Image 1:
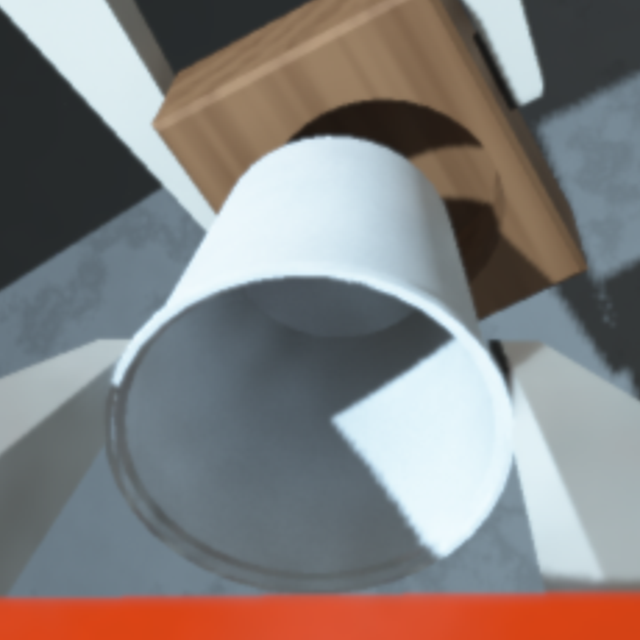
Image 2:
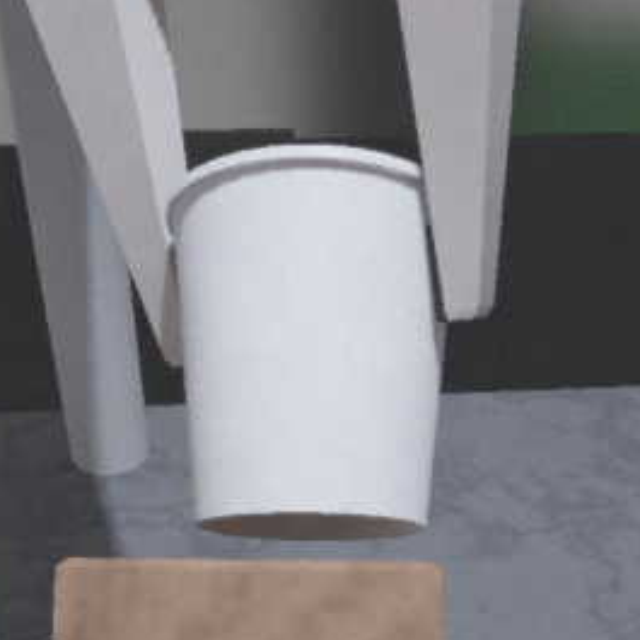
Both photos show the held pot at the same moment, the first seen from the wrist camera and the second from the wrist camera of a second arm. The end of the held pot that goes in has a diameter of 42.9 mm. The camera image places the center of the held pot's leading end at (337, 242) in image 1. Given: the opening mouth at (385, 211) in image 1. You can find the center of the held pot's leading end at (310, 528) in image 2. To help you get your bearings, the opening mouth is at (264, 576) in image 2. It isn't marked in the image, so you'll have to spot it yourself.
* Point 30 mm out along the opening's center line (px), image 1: (381, 290)
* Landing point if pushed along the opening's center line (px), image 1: (339, 220)
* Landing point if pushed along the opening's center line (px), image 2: (310, 576)
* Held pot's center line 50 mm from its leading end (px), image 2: (314, 268)
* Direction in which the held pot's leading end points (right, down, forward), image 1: [-0.06, -0.46, 0.89]
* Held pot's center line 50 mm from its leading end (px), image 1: (317, 403)
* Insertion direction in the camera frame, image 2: [-0.01, 0.99, -0.12]

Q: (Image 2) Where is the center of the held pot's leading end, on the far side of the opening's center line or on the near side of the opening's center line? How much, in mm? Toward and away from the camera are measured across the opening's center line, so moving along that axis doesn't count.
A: Near side, 2.9 mm

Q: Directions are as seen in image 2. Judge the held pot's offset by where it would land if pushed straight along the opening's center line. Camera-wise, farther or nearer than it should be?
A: Nearer

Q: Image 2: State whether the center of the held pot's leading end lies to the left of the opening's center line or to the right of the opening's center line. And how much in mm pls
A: Right, 8.5 mm

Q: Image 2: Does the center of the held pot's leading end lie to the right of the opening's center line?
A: Yes
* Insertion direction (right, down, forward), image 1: [-0.06, -0.46, 0.89]
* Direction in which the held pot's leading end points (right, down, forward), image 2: [-0.01, 0.99, -0.12]
